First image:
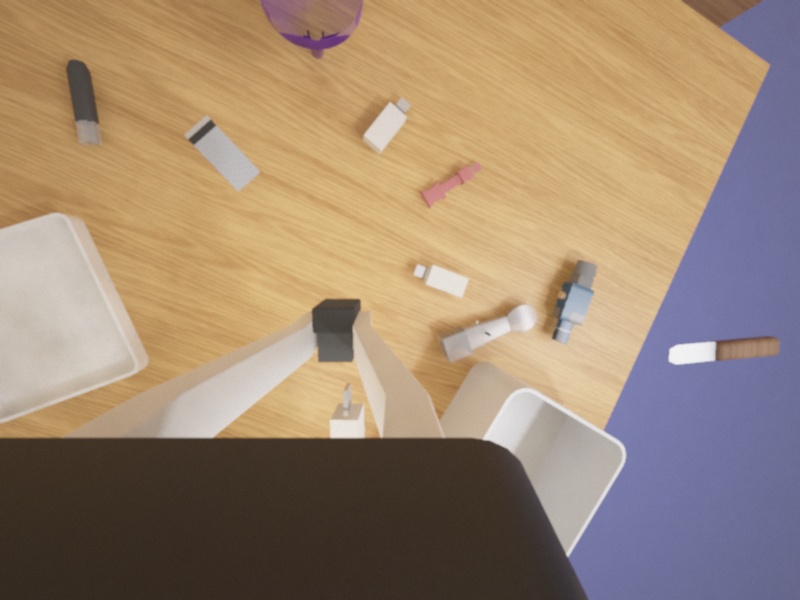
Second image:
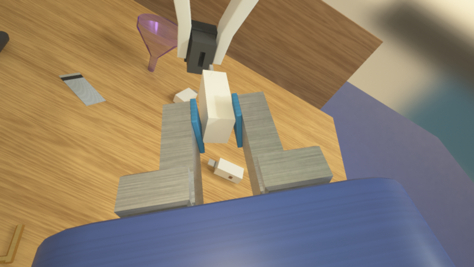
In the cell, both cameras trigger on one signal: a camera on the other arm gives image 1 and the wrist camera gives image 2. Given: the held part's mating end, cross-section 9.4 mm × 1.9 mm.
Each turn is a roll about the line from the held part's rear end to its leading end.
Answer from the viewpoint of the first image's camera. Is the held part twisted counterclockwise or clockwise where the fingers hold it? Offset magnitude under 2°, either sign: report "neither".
Counterclockwise
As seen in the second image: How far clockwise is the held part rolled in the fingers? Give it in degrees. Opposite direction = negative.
17
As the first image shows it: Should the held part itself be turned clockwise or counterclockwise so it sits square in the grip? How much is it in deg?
17° clockwise
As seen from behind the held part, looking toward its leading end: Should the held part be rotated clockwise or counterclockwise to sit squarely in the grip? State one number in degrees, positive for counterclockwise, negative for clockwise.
17
